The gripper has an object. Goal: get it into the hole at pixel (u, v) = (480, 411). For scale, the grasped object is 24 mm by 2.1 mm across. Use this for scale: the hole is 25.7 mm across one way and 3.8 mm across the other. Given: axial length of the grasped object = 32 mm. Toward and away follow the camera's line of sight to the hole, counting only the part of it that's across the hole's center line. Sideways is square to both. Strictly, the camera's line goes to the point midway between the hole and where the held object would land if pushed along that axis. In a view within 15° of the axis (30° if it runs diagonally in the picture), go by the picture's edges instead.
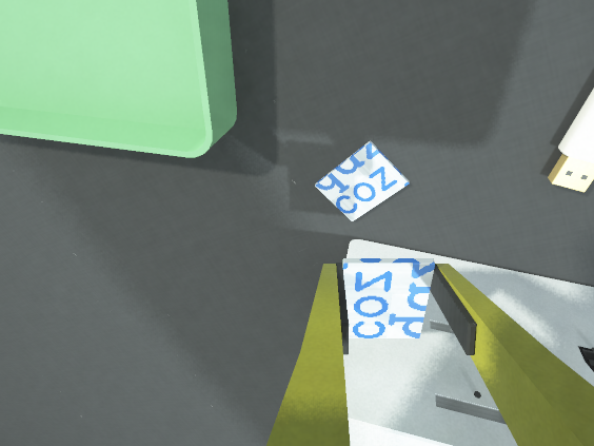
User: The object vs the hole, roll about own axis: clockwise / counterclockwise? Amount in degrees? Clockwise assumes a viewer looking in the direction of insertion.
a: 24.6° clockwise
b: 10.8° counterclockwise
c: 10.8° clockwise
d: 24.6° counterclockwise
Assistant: b

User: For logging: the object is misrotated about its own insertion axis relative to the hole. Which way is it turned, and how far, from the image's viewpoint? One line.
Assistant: counterclockwise 10.8 degrees

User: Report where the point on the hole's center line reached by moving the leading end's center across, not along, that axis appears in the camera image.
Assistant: (492, 389)

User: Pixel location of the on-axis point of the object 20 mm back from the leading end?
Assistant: (385, 291)

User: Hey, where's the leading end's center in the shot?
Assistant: (379, 335)

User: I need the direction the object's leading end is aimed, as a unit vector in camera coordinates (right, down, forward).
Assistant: [0.01, 0.86, 0.52]

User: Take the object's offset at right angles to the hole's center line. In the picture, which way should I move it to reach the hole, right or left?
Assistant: right

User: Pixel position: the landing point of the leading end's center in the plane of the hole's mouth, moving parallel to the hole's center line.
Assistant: (373, 357)

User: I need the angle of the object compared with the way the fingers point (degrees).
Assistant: 68.7

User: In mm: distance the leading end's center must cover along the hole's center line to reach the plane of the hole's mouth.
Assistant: 11.3 mm

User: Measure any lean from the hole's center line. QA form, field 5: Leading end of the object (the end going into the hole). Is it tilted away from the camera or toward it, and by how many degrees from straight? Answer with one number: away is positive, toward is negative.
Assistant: 4.2°

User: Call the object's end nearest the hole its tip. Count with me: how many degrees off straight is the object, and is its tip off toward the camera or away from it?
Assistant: 4.2 degrees, away from the camera.

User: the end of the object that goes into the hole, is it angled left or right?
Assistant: right

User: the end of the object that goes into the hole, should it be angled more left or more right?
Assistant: left

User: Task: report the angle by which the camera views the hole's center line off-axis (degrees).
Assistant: 36.2

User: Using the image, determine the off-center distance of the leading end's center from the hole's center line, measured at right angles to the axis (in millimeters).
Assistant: 33.1
